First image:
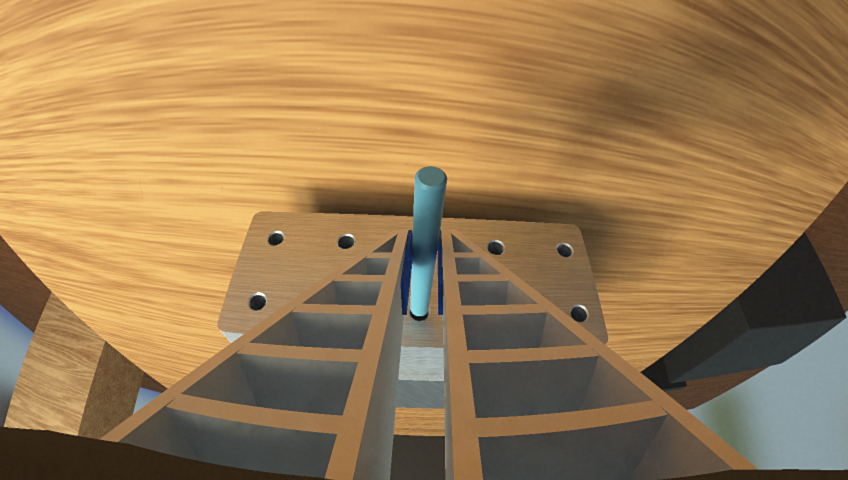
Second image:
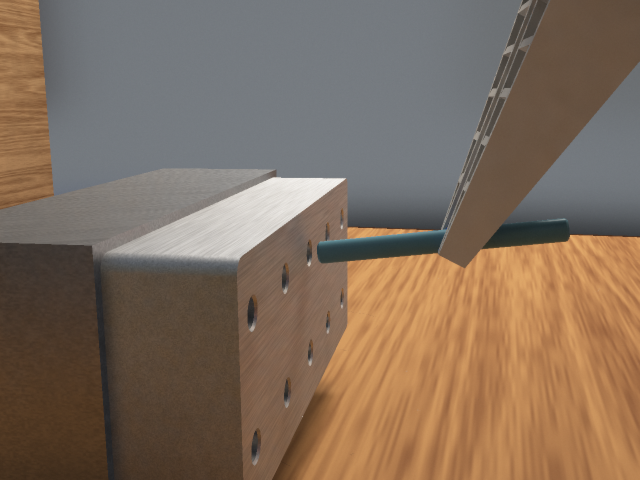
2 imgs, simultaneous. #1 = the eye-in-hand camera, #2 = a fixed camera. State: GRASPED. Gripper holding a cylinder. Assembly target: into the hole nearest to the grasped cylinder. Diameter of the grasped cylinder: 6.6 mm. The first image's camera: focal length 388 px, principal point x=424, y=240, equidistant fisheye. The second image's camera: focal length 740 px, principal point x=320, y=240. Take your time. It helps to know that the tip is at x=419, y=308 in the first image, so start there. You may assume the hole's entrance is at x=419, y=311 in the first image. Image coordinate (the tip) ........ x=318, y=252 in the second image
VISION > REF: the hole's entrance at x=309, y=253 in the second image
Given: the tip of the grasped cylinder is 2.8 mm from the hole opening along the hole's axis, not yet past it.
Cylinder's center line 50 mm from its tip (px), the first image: x=426, y=232
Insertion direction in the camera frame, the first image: [-0.05, 0.62, 0.78]
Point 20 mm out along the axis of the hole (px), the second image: x=376, y=255
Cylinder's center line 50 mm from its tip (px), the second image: x=491, y=236
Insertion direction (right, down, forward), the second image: [-0.98, -0.03, 0.18]
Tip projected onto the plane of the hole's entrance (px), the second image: x=309, y=252
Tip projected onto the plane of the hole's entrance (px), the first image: x=419, y=312
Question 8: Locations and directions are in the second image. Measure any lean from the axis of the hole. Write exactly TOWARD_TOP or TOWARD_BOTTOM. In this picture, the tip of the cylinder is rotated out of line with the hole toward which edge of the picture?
TOWARD_BOTTOM
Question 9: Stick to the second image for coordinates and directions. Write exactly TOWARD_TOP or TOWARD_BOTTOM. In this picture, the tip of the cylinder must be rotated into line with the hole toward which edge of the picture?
TOWARD_TOP
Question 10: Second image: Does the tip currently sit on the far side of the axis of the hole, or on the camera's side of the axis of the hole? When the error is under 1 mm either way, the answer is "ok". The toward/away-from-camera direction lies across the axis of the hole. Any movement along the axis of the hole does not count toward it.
ok
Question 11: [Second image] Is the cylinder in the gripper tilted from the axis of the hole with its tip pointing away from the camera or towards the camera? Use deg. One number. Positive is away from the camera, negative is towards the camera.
1
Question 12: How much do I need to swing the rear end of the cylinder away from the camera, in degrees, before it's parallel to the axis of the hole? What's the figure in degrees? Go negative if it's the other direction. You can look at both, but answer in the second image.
1
